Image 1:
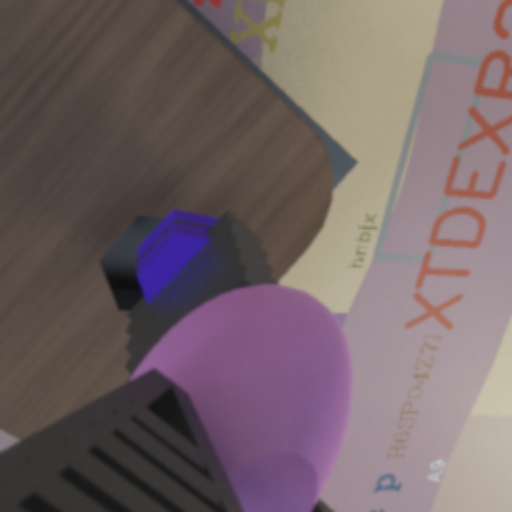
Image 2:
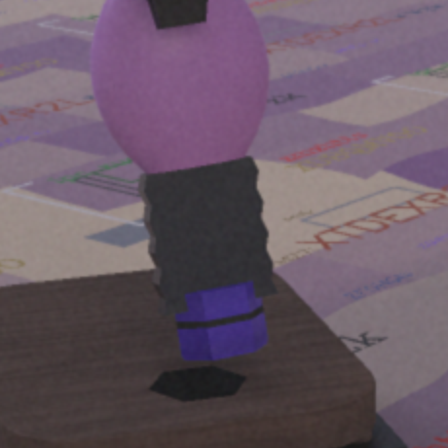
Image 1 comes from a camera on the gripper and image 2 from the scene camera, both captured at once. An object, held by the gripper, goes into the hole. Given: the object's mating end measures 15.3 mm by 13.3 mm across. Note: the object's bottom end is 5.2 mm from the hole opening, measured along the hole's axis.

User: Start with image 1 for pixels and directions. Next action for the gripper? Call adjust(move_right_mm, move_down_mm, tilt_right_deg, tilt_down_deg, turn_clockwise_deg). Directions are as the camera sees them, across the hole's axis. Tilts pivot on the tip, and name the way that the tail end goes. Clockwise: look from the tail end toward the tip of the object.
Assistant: adjust(-3.7, 3.3, 13, 6, -1)
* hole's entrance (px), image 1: (157, 266)
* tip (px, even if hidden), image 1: (190, 257)
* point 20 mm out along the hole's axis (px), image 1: (194, 330)
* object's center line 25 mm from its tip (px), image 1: (201, 327)
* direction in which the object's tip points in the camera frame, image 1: [-0.08, -0.40, 0.91]
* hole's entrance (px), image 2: (198, 383)
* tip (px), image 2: (225, 351)
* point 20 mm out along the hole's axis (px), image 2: (194, 271)
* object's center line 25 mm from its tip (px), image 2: (202, 207)
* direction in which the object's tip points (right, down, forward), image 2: [0.16, 0.99, 0.00]
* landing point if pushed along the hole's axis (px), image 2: (226, 380)
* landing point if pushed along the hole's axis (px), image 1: (180, 242)
